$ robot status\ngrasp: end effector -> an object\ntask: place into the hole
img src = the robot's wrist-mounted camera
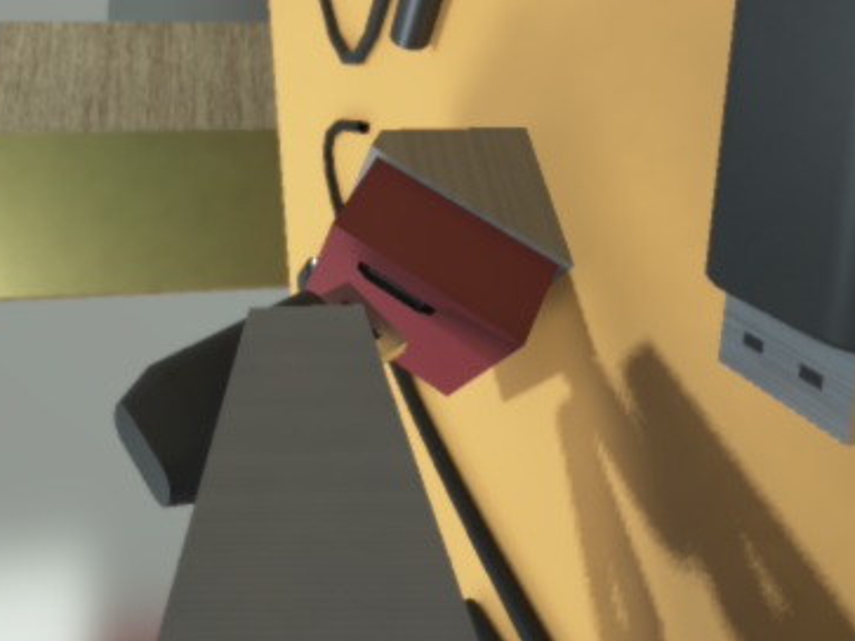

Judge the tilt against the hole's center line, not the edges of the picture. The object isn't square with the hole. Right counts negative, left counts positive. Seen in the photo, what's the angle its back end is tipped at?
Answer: 21.8°
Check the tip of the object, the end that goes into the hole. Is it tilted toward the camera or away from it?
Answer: Away from it
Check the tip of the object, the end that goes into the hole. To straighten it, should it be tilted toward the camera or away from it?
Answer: Toward the camera
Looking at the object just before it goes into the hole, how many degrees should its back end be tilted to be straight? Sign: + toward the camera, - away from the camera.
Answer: -21.3°
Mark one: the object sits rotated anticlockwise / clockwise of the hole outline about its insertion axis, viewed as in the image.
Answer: anticlockwise
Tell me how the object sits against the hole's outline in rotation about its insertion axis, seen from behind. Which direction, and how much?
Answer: Counterclockwise, 11.2 degrees
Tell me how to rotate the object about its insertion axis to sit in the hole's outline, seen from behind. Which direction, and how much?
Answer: Clockwise, 11.2 degrees
